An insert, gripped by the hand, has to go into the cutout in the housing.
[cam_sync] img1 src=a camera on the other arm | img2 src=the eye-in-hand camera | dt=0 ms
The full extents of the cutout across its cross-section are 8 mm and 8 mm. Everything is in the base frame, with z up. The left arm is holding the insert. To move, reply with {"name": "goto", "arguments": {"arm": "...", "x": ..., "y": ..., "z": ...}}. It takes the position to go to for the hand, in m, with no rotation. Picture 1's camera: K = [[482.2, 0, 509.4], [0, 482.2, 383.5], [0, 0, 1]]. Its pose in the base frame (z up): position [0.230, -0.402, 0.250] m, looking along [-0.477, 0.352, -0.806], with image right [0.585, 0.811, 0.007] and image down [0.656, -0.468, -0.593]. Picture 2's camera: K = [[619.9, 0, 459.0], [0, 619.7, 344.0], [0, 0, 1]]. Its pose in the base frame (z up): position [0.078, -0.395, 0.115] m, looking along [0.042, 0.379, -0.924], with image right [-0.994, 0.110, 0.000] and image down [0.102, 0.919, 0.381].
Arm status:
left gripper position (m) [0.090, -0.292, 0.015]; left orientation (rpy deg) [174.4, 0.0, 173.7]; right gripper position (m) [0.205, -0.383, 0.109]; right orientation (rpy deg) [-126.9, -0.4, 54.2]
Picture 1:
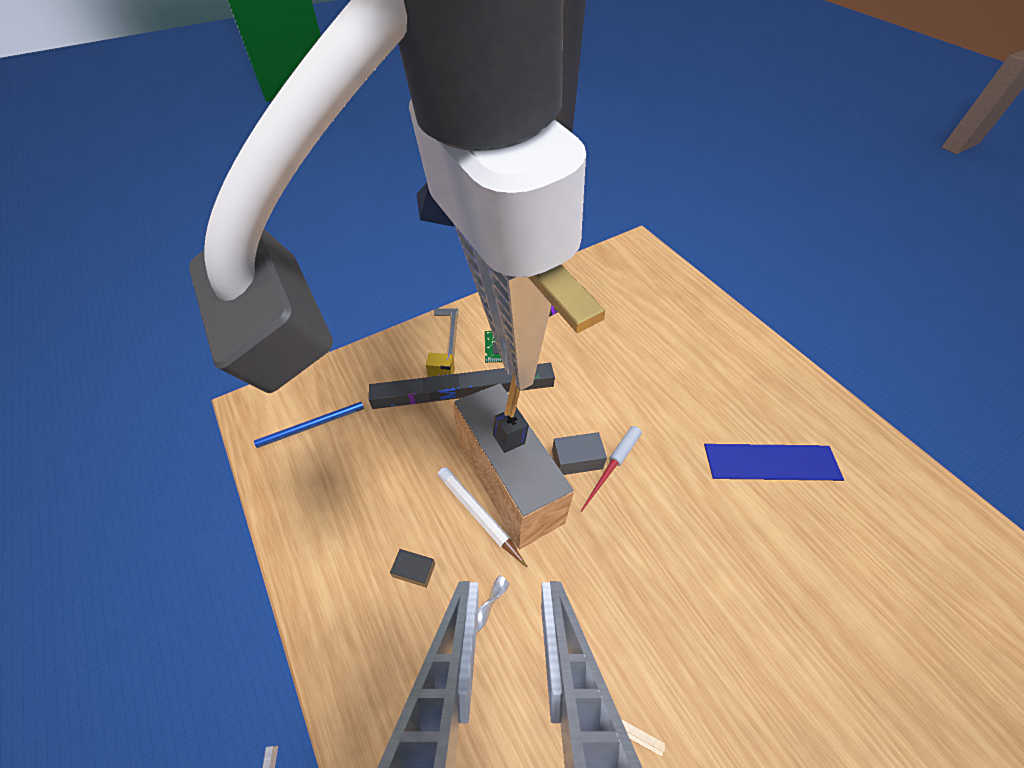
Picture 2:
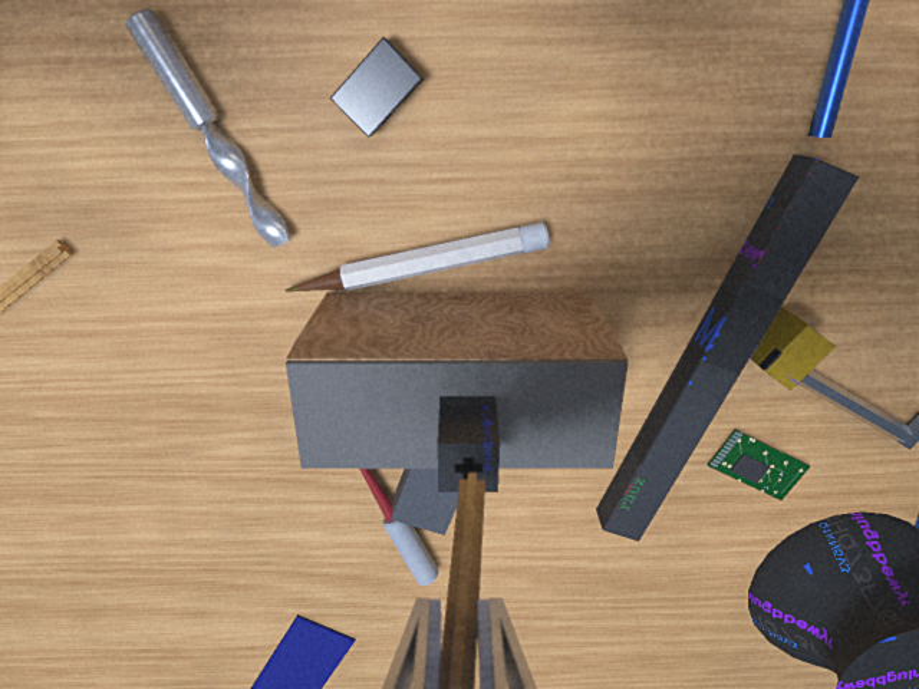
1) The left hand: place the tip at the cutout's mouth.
{"name": "goto", "arguments": {"arm": "left", "x": 0.091, "y": -0.291, "z": 0.006}}
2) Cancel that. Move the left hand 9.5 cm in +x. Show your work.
Now at [0.090, -0.292, 0.015]
Move by [0.095, 0.000, 0.000]
x: 0.090 + 0.095 = 0.185
y: -0.292 + 0.000 = -0.292
z: 0.015 + 0.000 = 0.015
=> {"name": "goto", "arguments": {"arm": "left", "x": 0.185, "y": -0.292, "z": 0.015}}
